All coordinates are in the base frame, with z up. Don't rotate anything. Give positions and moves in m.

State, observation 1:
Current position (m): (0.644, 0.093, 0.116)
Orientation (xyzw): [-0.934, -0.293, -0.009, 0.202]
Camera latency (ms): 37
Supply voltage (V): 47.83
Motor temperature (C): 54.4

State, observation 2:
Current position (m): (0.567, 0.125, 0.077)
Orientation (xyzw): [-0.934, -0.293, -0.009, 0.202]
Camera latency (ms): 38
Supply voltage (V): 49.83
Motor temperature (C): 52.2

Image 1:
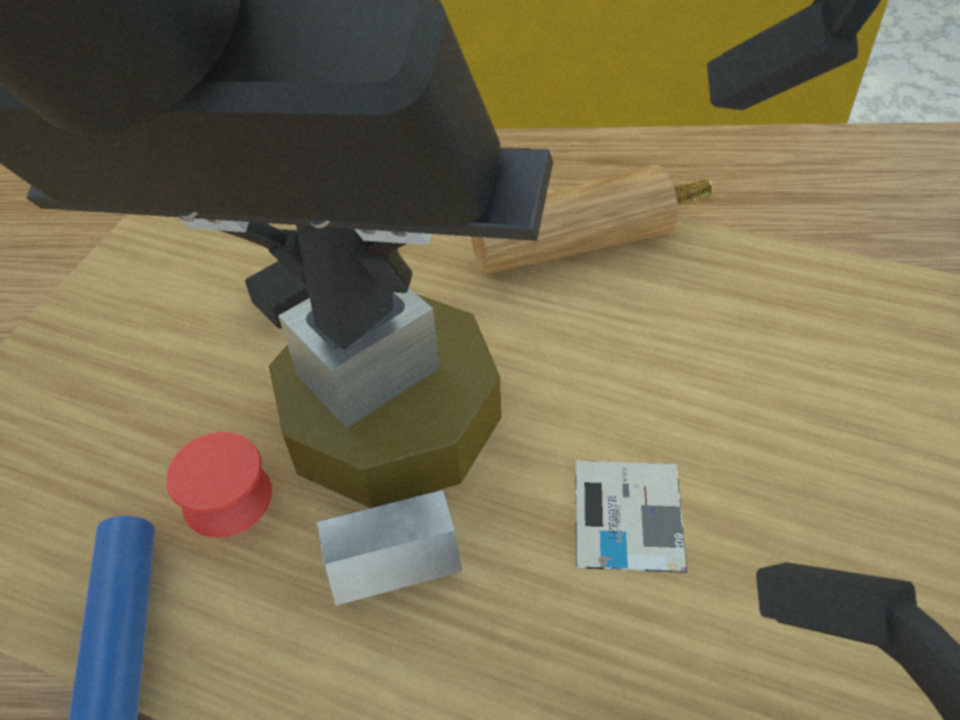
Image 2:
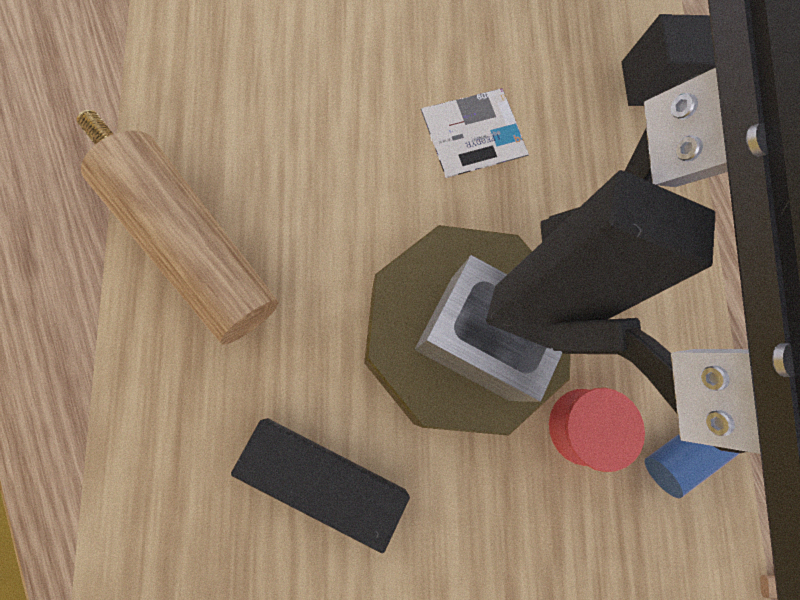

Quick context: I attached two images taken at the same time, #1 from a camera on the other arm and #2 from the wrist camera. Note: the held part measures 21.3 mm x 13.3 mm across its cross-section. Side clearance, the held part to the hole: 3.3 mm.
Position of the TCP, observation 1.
(0.644, 0.093, 0.116)

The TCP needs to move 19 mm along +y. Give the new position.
(0.567, 0.144, 0.077)
